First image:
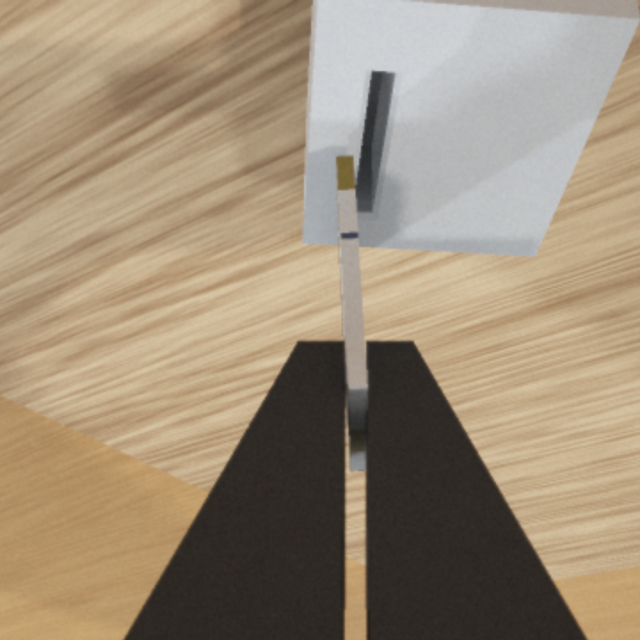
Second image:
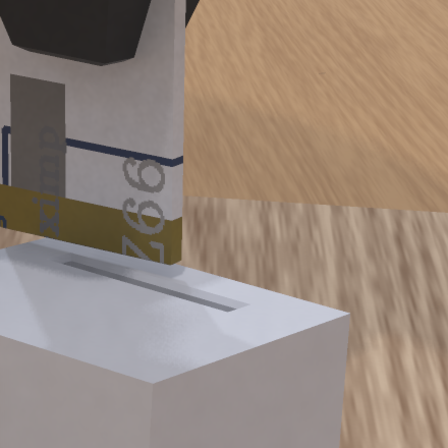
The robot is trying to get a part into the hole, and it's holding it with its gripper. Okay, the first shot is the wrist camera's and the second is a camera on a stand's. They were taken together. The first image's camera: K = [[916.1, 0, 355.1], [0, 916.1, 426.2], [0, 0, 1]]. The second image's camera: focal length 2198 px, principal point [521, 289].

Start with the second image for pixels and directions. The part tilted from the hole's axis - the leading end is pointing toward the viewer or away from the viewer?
away
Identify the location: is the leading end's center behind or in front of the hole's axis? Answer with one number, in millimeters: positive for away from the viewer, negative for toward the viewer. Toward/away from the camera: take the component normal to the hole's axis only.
+8.7
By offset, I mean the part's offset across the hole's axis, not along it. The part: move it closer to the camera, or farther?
Closer
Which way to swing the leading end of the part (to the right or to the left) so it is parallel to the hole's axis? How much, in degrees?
left, 2.4 degrees
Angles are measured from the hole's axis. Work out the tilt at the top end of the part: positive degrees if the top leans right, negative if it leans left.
-2.4°
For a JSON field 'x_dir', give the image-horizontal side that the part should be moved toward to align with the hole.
right
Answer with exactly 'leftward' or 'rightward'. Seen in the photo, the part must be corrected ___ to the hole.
rightward
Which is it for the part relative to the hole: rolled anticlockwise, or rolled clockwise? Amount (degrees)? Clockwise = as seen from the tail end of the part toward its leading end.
anticlockwise, 5.2 degrees
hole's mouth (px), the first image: [372, 153]
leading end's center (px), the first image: [345, 216]
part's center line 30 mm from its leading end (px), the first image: [356, 419]
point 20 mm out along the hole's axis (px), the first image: [373, 287]
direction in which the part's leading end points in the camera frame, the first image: [-0.05, -0.91, 0.42]
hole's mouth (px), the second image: [146, 281]
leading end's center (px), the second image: [89, 244]
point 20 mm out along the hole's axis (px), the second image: [156, 107]
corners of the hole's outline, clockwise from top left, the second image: [55, 259], [71, 255], [242, 304], [226, 309]
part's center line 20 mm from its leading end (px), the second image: [89, 74]
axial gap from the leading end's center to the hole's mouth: 1.5 mm
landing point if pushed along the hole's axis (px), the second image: [88, 256]
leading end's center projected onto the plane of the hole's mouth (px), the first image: [345, 207]
